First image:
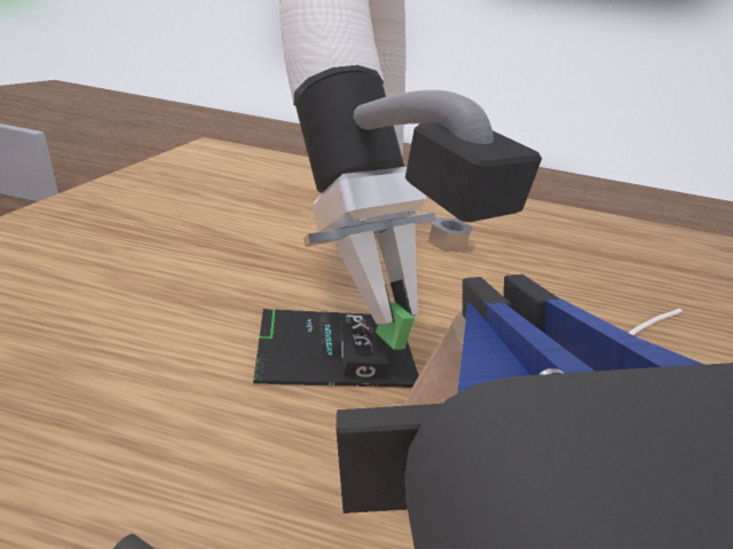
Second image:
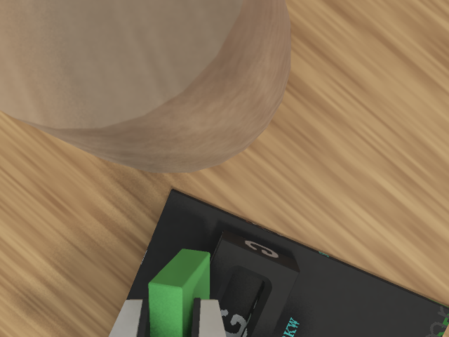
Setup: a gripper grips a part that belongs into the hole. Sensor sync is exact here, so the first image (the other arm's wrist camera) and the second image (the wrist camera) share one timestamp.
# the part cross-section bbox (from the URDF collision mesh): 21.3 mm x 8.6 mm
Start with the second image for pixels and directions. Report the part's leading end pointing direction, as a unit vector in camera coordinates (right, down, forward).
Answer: [0.27, -0.19, 0.94]
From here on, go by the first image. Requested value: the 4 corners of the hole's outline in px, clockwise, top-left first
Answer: (354,329), (370,330), (375,354), (357,353)
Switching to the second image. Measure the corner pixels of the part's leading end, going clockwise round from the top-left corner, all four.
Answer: (181,248), (210,251), (209,320), (182,315)
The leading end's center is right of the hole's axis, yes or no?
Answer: no
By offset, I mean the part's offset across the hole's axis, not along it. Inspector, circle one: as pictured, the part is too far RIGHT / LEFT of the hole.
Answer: Left
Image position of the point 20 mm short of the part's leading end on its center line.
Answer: (167,323)
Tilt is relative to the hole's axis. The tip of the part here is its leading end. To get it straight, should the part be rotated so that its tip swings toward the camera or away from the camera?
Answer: Away from the camera
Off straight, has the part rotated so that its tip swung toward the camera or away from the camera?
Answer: Toward the camera
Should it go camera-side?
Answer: No.
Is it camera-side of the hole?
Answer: Yes.
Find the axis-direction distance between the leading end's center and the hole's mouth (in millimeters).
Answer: 6.0 mm
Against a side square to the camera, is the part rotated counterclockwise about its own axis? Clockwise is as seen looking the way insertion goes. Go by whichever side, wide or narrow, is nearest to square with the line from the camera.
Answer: yes
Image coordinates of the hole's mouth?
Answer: (235,311)
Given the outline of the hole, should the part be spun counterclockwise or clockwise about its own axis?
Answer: clockwise
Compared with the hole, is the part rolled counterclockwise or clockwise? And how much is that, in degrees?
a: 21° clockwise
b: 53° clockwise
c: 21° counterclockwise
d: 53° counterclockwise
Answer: c
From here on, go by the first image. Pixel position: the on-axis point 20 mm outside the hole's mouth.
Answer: (368,316)
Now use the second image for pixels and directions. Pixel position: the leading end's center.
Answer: (195,284)
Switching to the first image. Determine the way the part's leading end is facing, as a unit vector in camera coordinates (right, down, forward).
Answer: [-0.25, 0.92, 0.31]
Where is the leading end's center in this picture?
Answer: (389,340)
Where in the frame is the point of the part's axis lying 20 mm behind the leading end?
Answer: (398,311)
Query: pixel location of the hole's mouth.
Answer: (364,341)
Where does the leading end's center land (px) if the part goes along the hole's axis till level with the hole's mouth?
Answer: (388,348)
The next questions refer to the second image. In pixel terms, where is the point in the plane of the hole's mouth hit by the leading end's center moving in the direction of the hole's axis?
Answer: (198,277)
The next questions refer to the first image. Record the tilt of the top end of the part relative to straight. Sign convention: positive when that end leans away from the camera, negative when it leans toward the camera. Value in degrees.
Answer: 13°
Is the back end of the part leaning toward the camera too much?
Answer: No
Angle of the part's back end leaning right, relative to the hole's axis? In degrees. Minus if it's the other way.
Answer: 5
